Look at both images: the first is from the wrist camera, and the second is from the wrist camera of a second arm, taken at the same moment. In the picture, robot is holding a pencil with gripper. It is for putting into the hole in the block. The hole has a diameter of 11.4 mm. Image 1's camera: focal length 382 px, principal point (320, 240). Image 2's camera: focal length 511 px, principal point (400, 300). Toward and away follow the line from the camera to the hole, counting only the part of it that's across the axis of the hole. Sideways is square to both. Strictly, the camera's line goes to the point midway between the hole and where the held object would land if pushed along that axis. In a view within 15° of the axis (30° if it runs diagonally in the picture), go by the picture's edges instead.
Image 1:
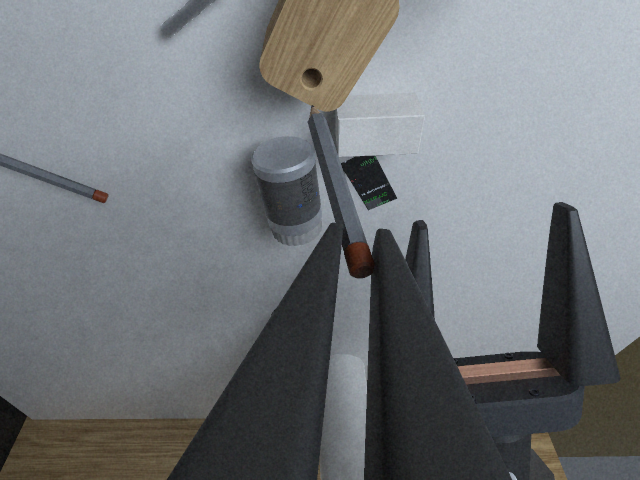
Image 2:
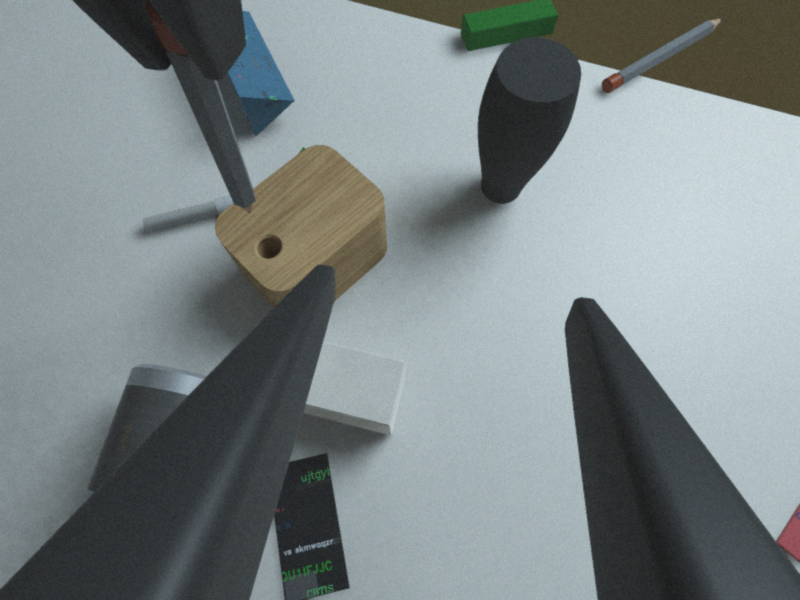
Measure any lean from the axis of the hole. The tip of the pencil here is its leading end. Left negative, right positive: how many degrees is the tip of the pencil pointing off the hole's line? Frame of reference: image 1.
-9°
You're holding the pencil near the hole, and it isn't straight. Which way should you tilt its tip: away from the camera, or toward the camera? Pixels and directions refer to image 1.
away
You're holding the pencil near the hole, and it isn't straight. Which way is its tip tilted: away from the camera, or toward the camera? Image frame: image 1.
toward
